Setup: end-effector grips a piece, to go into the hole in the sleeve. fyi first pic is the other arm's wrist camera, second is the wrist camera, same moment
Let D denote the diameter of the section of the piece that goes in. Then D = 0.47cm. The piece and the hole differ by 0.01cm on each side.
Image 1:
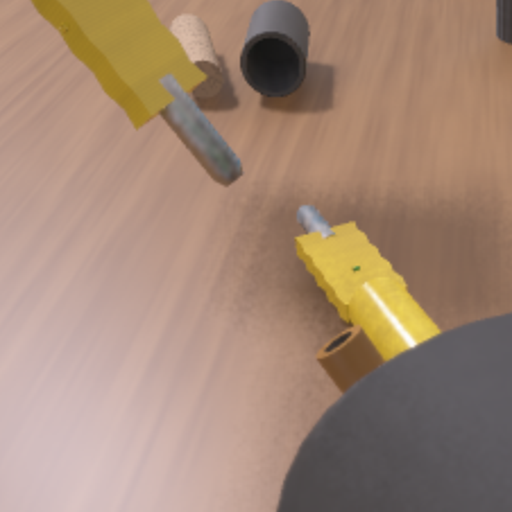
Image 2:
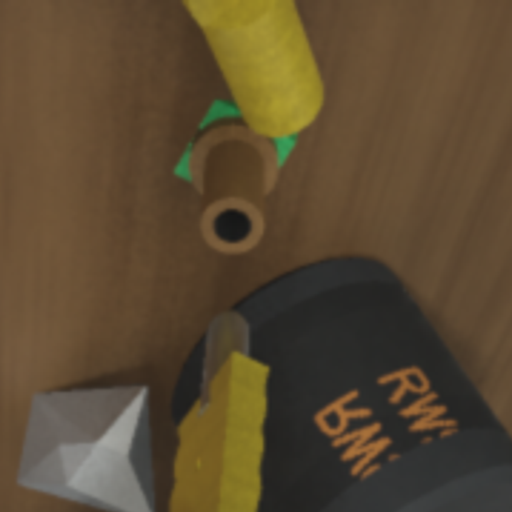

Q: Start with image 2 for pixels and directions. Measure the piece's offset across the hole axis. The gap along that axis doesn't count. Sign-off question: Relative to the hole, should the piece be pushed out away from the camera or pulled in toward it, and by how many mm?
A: Out away from the camera, 4.9 mm
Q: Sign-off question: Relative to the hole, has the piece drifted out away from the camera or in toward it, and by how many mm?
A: In toward the camera, 4.9 mm
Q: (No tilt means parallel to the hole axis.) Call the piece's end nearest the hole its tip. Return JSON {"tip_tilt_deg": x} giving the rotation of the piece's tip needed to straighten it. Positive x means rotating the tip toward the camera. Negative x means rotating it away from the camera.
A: {"tip_tilt_deg": -2}
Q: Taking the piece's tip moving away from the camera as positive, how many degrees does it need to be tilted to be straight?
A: 2°
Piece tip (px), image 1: (235,180)
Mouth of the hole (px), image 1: (338,342)
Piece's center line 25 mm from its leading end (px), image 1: (108,23)
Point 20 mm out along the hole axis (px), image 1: (254,227)
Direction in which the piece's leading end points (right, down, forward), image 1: [0.59, 0.73, 0.34]
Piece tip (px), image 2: (230,321)
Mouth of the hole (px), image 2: (232,226)
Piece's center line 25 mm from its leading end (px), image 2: (215,478)
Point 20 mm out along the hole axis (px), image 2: (229,322)
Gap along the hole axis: 26.4 mm
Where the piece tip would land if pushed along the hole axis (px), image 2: (233,191)
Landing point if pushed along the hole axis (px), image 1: (343,329)
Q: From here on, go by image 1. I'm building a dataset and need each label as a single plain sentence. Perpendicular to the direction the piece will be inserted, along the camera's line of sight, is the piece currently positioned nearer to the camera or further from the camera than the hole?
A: It is positioned further from the camera.
